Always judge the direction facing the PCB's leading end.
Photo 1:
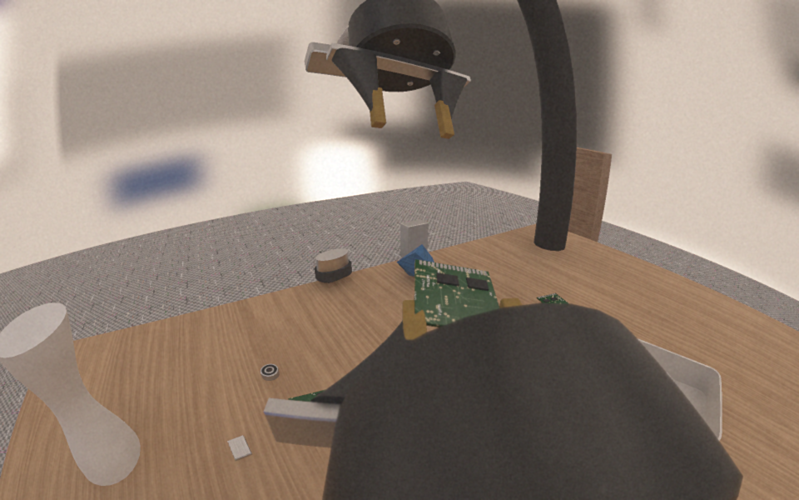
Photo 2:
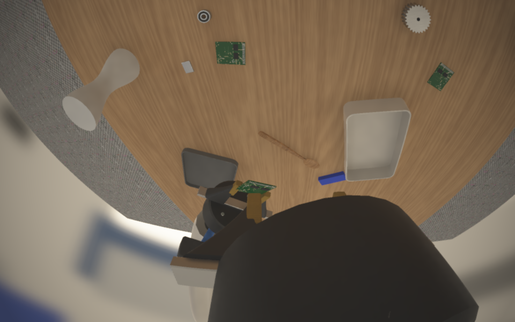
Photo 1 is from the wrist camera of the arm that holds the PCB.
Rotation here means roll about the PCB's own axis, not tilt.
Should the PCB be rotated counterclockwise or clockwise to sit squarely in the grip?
clockwise
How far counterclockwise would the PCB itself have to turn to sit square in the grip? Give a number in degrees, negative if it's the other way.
-10
